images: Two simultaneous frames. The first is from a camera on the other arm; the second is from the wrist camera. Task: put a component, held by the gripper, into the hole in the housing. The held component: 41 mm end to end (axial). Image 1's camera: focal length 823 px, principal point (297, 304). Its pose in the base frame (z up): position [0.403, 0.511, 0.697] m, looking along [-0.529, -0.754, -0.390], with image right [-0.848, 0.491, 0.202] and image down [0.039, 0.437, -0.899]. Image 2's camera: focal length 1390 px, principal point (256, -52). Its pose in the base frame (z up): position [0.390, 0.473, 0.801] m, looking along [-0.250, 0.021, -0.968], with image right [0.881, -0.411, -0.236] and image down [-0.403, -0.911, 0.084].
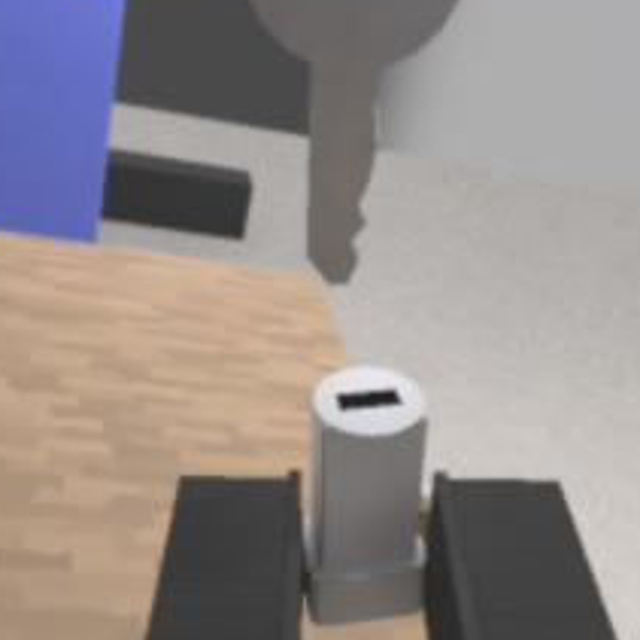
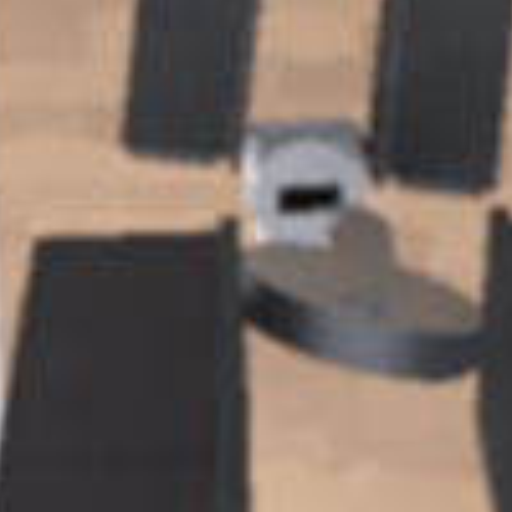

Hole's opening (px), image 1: (368, 399)
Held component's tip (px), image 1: (339, 279)
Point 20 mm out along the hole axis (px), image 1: (375, 243)
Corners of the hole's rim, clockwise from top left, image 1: (334, 394), (396, 388), (403, 405), (340, 411)
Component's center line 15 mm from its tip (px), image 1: (346, 137)
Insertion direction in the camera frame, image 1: [0.01, 0.86, 0.50]
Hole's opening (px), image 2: (309, 198)
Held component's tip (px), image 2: (351, 217)
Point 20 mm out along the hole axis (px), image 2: (313, 233)
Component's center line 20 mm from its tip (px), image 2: (355, 269)
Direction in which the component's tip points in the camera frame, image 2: [0.05, -0.03, 1.00]
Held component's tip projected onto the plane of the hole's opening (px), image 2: (344, 191)
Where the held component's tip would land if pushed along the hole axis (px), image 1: (336, 406)

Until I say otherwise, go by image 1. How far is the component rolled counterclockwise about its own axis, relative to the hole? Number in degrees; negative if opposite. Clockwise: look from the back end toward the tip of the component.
-17

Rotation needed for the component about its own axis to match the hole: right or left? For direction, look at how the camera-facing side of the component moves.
Right

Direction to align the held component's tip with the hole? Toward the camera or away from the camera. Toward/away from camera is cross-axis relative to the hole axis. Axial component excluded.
Away

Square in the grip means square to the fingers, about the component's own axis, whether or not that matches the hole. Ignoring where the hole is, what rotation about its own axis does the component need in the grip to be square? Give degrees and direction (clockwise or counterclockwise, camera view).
15° counterclockwise

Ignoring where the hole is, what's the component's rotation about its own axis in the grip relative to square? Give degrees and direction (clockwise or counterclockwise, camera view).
15° clockwise

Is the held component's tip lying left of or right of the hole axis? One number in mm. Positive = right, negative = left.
-3.7

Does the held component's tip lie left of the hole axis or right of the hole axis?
Left

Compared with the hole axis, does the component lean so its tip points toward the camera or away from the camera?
Toward

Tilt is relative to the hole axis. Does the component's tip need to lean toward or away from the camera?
It needs to lean away from the camera.
